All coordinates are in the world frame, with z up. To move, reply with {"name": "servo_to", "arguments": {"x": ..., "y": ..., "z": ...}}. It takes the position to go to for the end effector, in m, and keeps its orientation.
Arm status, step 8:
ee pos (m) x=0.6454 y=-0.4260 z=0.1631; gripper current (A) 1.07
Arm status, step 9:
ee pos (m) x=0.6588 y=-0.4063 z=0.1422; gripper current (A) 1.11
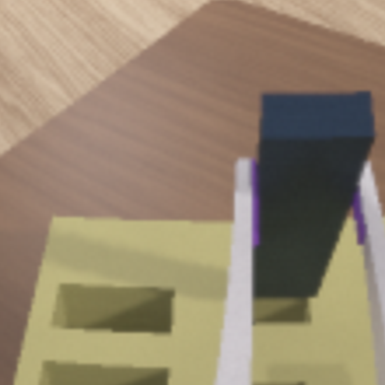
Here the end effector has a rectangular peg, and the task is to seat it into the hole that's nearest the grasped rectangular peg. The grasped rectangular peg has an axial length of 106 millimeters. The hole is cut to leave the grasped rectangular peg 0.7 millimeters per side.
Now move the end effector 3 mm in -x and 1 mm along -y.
{"name": "servo_to", "arguments": {"x": 0.6558, "y": -0.4073, "z": 0.1422}}

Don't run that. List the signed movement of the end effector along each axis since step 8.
x=0.0134 y=0.0197 z=-0.0209
